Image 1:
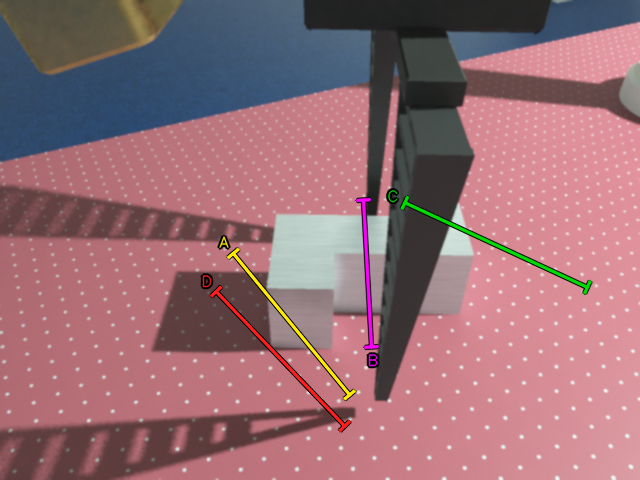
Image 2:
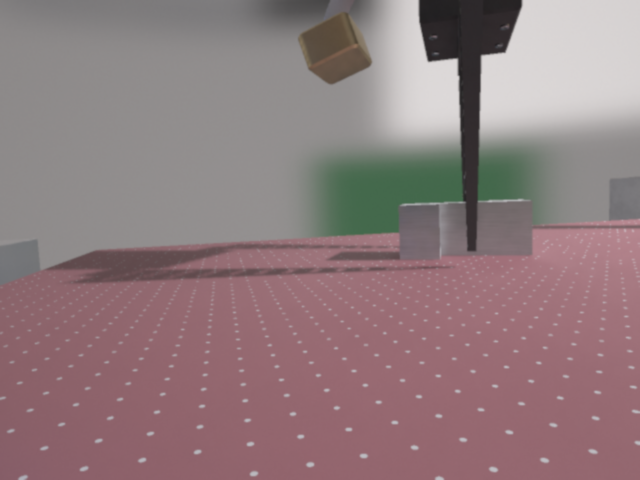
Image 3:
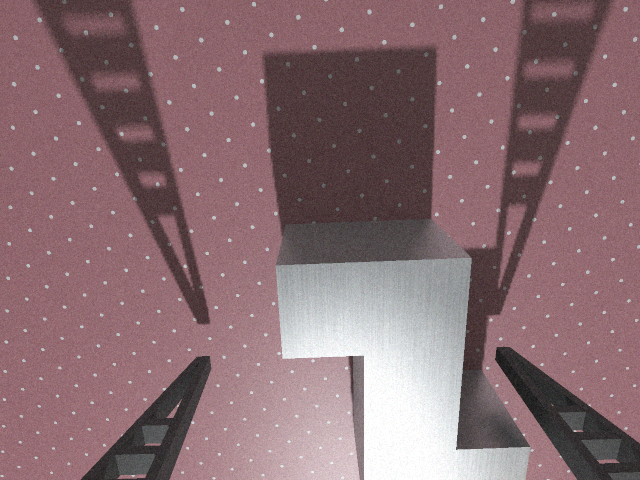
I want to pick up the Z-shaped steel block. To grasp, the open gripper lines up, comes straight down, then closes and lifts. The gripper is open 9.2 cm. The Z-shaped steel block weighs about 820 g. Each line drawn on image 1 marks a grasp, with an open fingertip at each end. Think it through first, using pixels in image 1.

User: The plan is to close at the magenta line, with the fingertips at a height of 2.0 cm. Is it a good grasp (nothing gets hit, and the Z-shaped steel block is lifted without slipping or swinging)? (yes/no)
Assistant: Open fingertips: [371, 346] and [363, 200]
Way in: clear.
The fingers overlap it by 1.5 cm from their tips.
Width at the pads: 2.4 cm
Once gripped, the pads press on it head-on.
Weight: about 820 g
Center of mass: [368, 264], 0.1 cm horizontally from the middle of where it's gripped
The pads can hold that.
Answer: yes
